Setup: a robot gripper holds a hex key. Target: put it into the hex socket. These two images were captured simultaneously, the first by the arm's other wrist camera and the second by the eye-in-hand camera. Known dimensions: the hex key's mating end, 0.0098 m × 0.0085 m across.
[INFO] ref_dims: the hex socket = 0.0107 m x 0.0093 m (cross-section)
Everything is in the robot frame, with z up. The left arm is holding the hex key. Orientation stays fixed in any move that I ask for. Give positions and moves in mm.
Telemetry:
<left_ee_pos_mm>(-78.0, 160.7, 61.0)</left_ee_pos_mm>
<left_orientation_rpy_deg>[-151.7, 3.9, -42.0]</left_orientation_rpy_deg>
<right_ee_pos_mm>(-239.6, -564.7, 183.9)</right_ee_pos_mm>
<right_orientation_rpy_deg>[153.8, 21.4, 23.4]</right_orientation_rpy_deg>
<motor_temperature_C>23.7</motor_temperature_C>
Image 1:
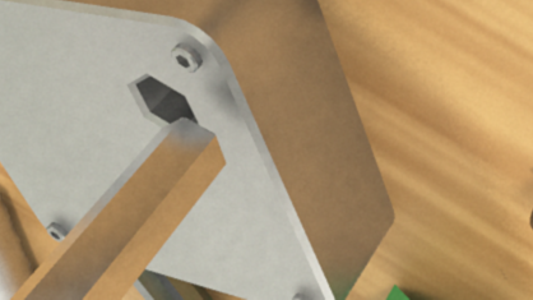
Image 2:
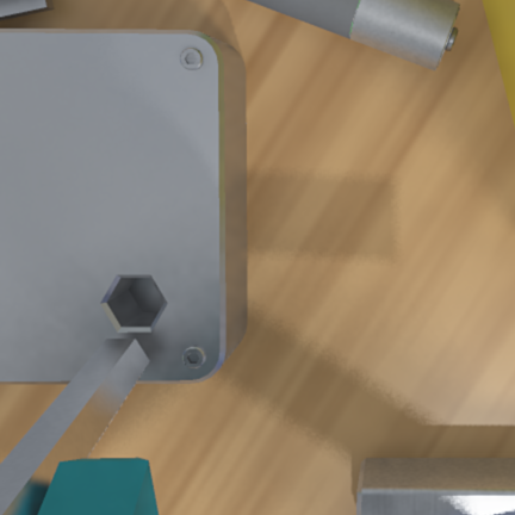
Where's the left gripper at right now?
(-78.0, 160.7, 61.0)
